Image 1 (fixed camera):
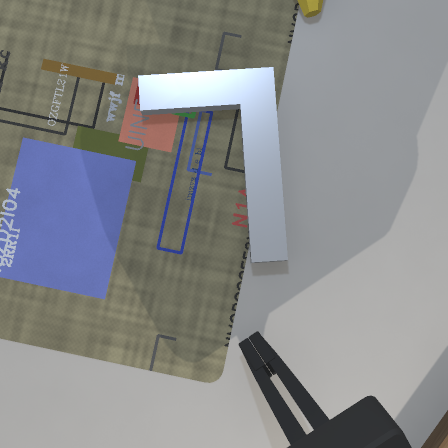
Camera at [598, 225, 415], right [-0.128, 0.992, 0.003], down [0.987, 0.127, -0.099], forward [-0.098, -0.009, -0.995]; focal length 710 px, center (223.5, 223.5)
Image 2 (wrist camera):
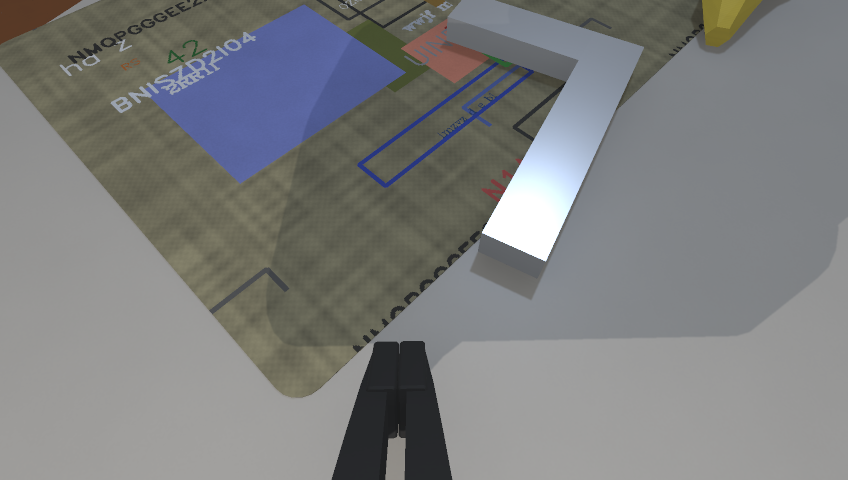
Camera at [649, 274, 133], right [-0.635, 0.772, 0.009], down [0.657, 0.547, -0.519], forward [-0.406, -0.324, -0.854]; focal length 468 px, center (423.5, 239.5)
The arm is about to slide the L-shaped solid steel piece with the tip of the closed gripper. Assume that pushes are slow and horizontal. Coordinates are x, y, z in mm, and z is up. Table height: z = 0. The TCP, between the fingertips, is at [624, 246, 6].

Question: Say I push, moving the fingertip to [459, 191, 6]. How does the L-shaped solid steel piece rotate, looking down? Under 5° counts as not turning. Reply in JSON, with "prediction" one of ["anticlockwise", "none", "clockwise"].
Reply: {"prediction": "clockwise"}

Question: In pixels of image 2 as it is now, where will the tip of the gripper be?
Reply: [546, 8]

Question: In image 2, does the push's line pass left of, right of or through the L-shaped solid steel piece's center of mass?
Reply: Left of it
